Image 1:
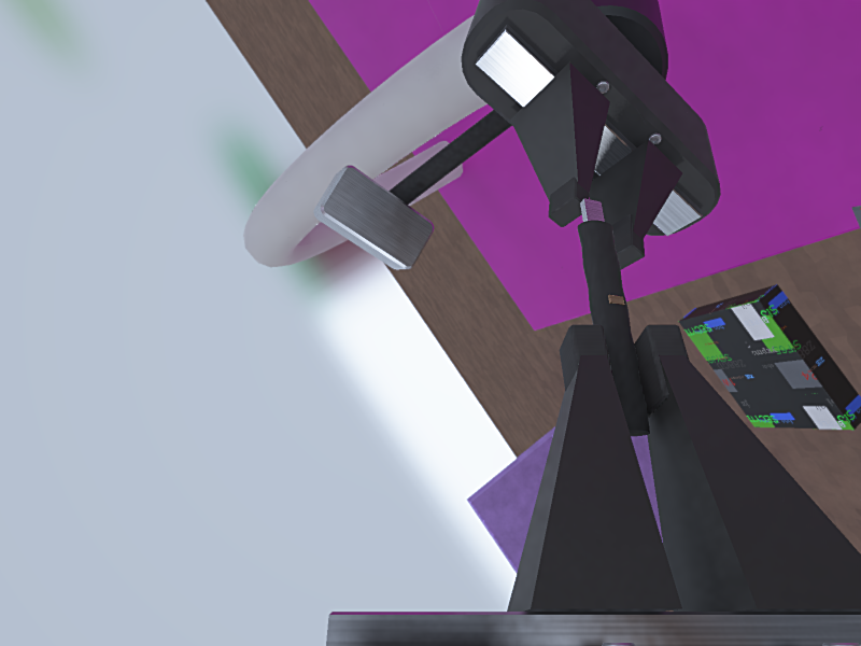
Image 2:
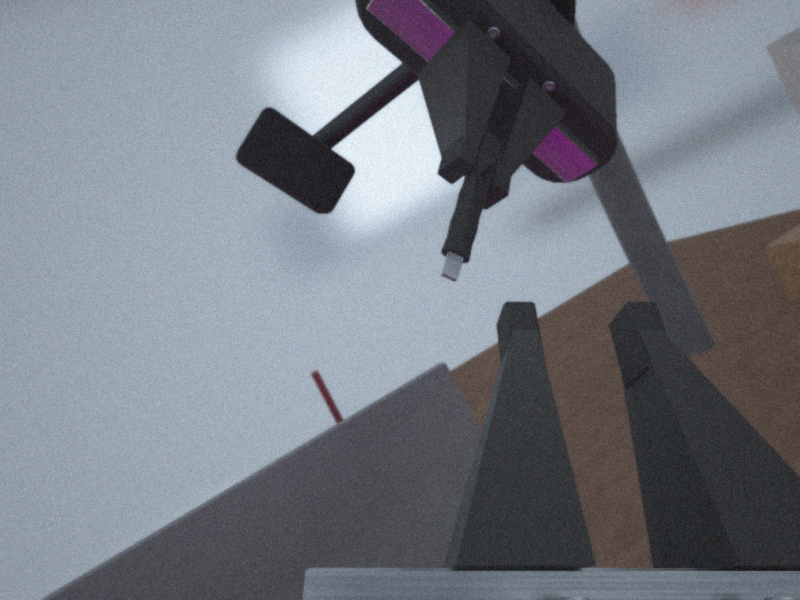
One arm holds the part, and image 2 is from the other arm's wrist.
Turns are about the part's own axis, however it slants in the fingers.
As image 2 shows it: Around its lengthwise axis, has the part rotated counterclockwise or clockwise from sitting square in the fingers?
Counterclockwise
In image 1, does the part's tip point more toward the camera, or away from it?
Away
